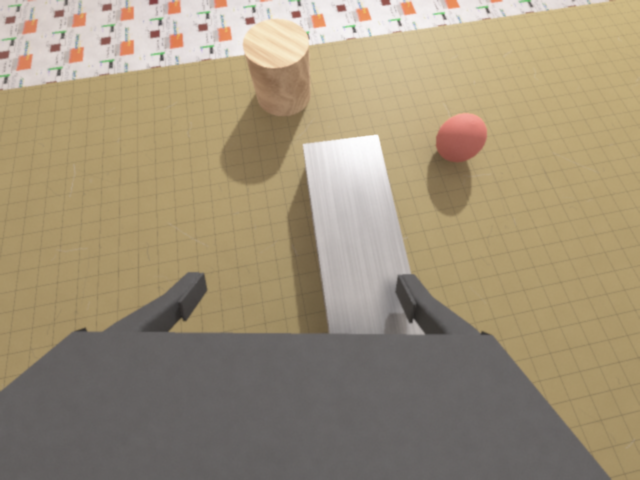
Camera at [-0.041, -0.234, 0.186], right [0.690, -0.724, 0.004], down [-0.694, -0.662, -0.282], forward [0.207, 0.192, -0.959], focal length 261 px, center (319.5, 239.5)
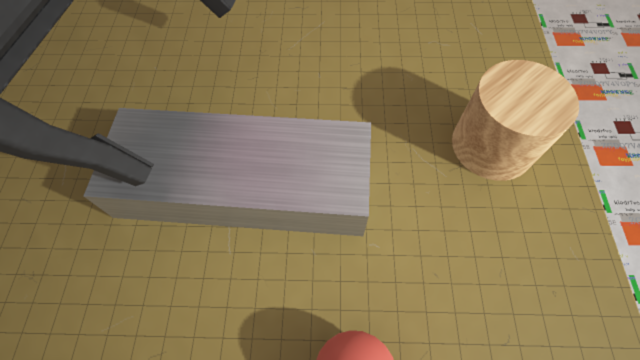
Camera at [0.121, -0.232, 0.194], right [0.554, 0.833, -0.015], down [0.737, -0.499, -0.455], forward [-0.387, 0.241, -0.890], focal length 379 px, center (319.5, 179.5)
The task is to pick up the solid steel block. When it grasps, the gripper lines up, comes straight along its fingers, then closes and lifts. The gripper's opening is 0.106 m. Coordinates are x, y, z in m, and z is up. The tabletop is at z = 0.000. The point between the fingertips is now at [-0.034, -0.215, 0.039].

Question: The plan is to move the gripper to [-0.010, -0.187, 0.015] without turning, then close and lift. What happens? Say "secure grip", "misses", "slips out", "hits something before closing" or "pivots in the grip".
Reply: hits something before closing

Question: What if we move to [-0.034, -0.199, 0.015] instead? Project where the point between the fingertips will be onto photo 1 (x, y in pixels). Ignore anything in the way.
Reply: [286, 270]

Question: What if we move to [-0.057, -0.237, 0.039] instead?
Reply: [299, 344]

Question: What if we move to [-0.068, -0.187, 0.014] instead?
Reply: [236, 295]

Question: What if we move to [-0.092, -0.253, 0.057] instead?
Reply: [266, 442]
